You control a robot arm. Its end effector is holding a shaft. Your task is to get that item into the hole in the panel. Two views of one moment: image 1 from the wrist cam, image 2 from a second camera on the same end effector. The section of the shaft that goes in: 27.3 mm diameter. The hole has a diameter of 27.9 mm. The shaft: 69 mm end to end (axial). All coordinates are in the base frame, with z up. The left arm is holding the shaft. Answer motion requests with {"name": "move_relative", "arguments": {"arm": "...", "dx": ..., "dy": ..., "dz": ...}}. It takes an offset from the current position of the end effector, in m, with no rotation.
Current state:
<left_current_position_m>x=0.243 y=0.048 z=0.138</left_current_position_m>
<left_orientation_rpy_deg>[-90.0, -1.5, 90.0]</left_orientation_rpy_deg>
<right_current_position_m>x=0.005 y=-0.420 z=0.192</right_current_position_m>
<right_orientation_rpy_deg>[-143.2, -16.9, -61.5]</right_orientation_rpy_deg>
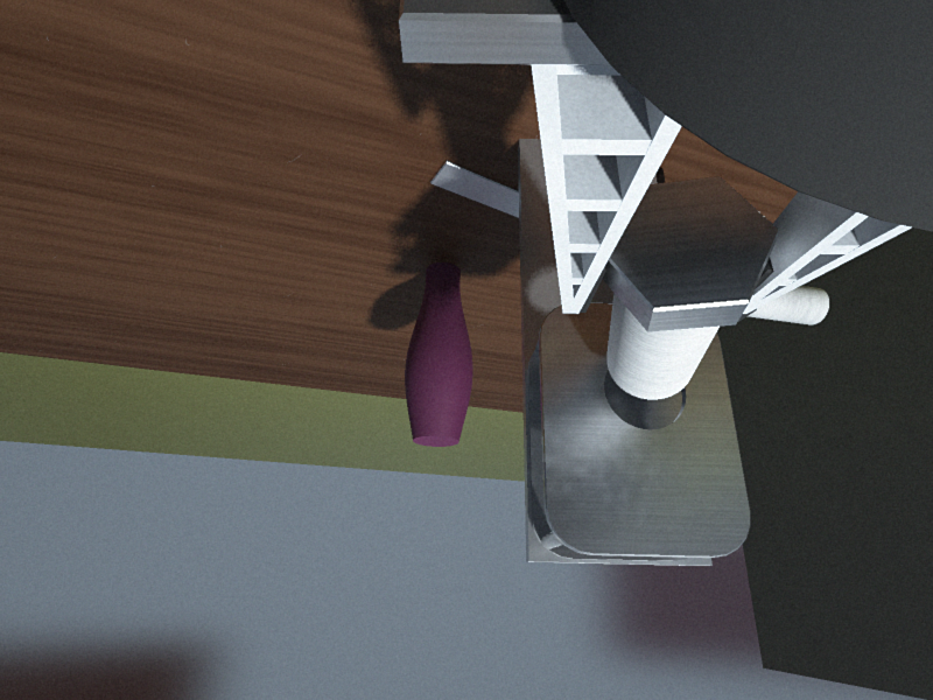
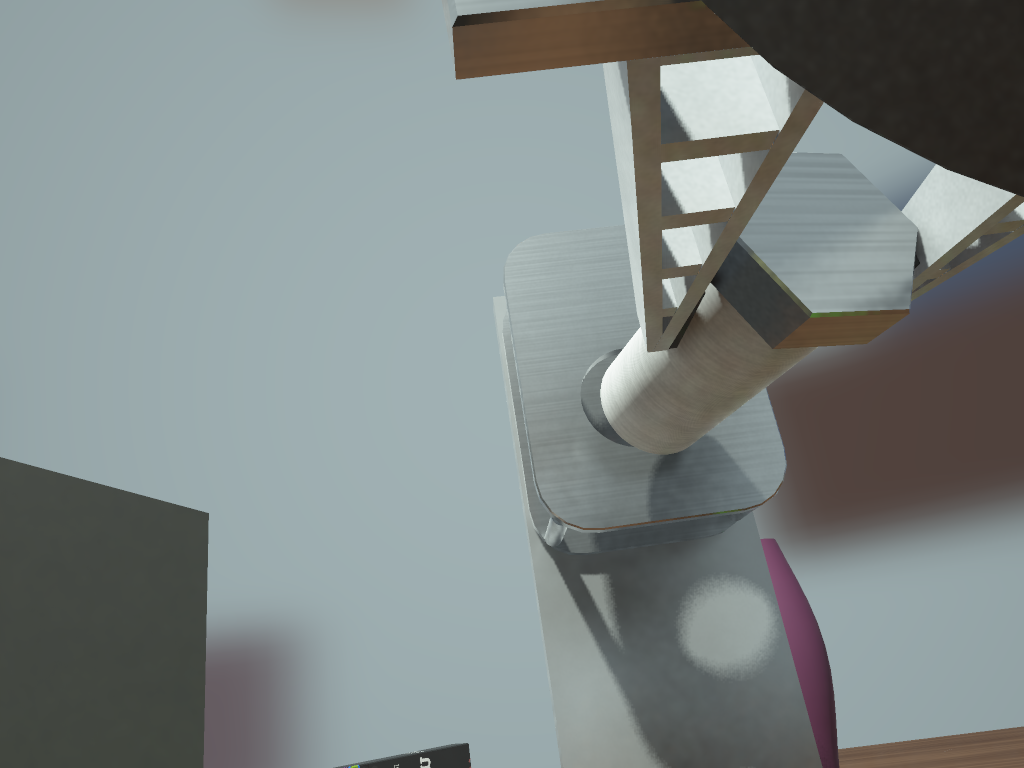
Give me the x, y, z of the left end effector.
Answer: x=0.243 y=0.048 z=0.138
